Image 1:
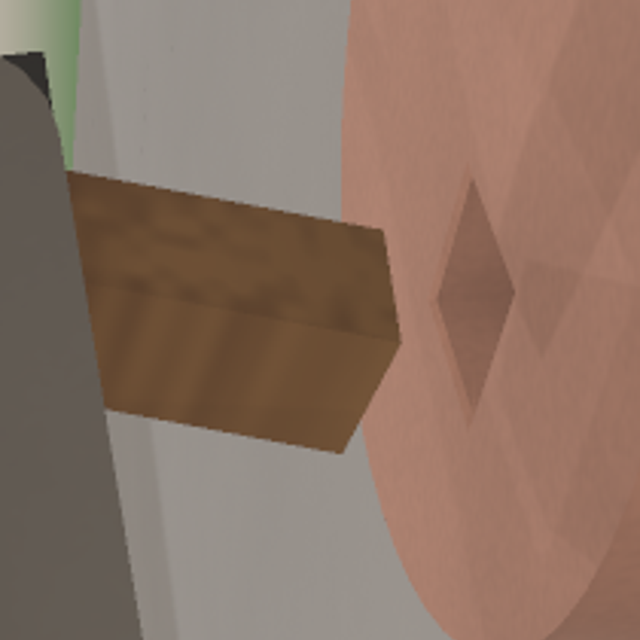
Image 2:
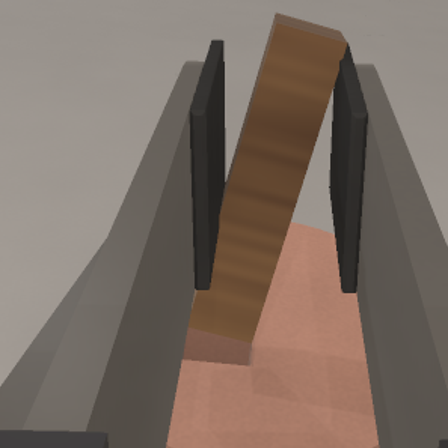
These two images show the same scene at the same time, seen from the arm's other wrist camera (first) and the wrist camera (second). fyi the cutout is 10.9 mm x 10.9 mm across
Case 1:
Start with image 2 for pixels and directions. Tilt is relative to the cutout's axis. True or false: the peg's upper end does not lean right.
false

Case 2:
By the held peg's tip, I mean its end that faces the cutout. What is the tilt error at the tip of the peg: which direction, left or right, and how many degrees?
Left, 10°

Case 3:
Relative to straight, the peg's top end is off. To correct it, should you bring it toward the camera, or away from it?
toward

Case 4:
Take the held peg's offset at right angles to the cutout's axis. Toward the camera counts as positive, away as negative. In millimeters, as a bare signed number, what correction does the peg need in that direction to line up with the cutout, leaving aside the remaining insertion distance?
-4.3

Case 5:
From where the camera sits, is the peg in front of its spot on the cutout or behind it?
in front
